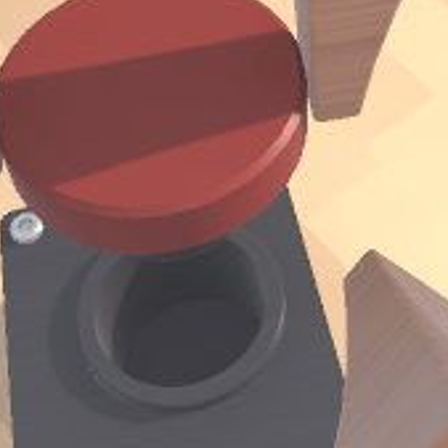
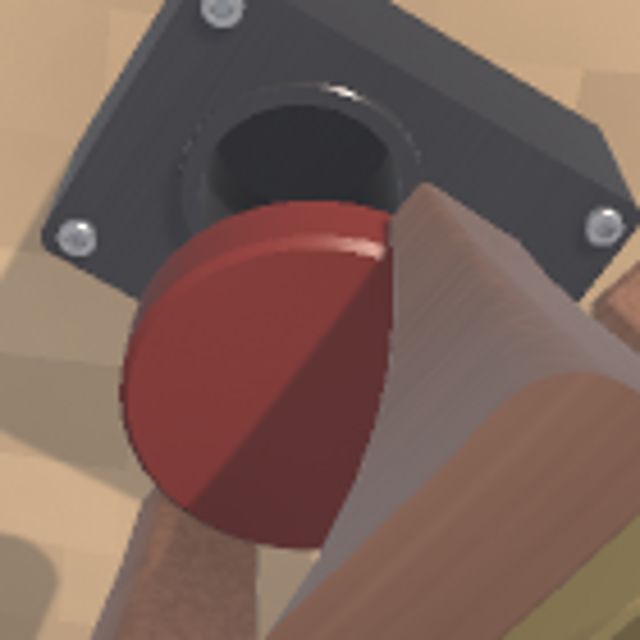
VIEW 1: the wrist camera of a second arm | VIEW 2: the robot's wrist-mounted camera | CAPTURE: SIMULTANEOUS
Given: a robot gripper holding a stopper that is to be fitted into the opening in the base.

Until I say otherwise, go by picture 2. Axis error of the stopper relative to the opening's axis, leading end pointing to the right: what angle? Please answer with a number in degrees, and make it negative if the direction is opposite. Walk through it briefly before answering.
Leading end at [309, 287]
20 mm back along its center line: [312, 370]
If it were straight, that would be at [308, 375]
The difference has a component of 3.7 px to the right
At about 8.62 px/mm, that's 3.7 / 8.62 = 0.4 mm
Its back end leans asin(0.4 / 20) = 1° that way, so its leading end points to the left
Final answer: -1

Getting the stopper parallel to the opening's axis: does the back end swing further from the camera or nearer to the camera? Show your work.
If it were straight, the stopper would be seen about 31° from end-on
It's seen about 29° from end-on
Its back end leans 31 - 29 = 2° nearer to the camera, so its leading end points further from the camera
Final answer: further

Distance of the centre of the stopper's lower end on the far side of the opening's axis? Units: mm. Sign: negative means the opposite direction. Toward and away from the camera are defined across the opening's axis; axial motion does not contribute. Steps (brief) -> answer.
Picture 2: leading end at [309, 287], opening at [301, 197]
Picture 1: leading end at [172, 196], opening at [179, 303]
Let g be the gap along the axis, d the offset away from picture 2's camera, and s the offset to the right in picture 2
s ≈ 1.5 mm
In picture 2 it looks 11.7 mm out along the axis: 0.45 g + 0.89 d - 0.01 s = 11.7
In picture 1 it looks 16.0 mm out along the axis: 0.49 g - 0.37 d - 0.79 s = 16.0
Solving: g = 32.6 mm, d = -3.3 mm
Final answer: -3.3

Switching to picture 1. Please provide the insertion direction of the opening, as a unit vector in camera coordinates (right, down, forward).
[0.07, 0.65, 0.75]

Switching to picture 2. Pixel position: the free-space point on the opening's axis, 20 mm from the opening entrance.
[299, 262]

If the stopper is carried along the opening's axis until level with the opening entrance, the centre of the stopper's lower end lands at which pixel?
[311, 178]

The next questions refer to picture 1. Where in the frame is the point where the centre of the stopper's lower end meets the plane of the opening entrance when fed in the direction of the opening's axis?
[199, 296]
